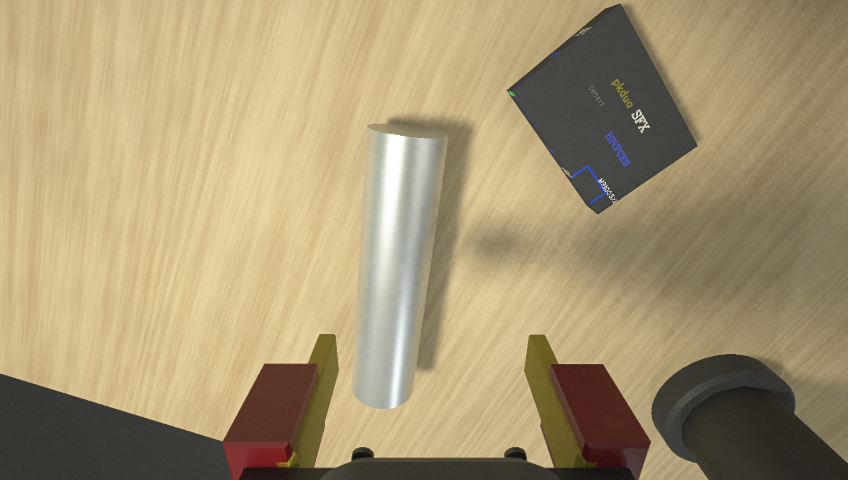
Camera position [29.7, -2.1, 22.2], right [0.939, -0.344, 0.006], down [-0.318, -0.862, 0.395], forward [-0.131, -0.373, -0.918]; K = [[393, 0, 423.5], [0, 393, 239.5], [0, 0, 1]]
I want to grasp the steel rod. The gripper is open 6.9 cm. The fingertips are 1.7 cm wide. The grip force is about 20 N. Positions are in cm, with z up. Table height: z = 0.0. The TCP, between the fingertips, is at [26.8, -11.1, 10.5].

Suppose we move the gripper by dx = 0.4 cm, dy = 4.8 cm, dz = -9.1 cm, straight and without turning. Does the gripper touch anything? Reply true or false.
false
